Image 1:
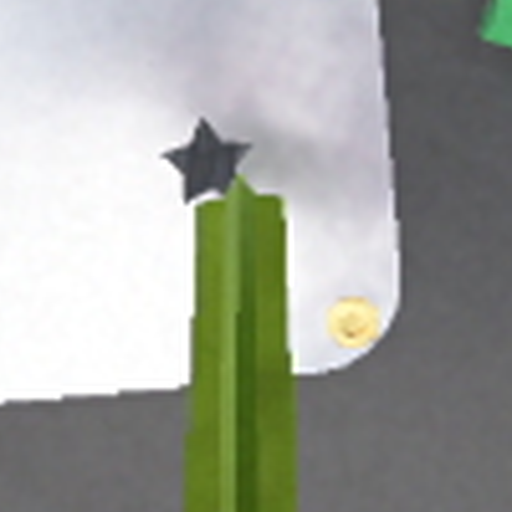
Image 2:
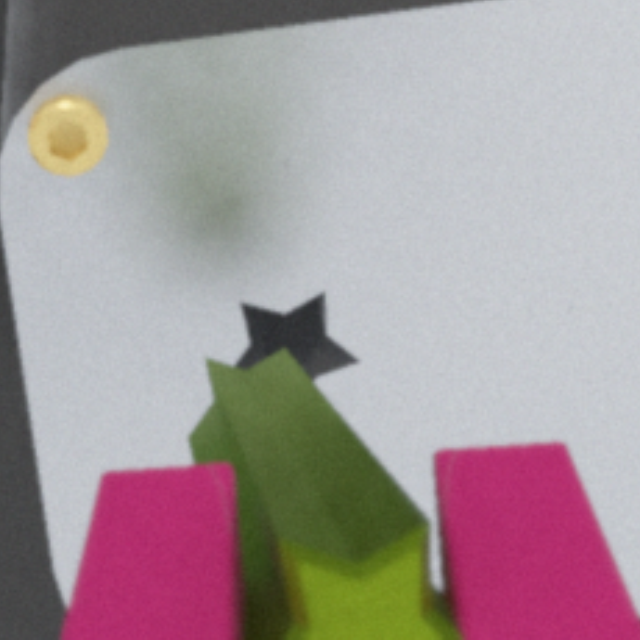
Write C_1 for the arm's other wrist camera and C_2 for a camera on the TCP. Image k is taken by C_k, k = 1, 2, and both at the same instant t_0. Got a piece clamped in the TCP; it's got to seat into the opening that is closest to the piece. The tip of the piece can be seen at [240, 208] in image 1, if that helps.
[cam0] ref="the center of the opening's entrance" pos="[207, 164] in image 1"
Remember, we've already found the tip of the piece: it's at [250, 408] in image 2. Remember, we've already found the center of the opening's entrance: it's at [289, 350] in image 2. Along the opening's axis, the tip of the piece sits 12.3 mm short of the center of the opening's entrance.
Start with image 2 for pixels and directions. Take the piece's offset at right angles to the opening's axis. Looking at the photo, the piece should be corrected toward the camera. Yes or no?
No

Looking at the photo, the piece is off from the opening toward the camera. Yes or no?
Yes

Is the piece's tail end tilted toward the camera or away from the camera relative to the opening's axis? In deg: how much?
Toward, 22°

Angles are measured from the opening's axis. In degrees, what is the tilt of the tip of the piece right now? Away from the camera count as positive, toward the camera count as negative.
+22°

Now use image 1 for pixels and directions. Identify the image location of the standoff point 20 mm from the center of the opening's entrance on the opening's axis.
[199, 204]

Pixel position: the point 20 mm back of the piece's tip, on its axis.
[240, 338]

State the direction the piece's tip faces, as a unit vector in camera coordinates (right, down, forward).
[0.07, -0.60, 0.80]

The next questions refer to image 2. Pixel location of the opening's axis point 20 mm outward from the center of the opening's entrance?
[318, 494]

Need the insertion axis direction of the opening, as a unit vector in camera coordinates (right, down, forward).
[-0.03, -0.24, 0.97]

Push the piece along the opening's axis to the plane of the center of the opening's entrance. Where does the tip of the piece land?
[236, 325]

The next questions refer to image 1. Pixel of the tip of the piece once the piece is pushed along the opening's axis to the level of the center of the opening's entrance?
[243, 183]

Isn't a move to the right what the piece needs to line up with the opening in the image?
No

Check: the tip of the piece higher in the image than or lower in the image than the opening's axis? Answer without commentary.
Lower

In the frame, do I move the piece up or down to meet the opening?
up
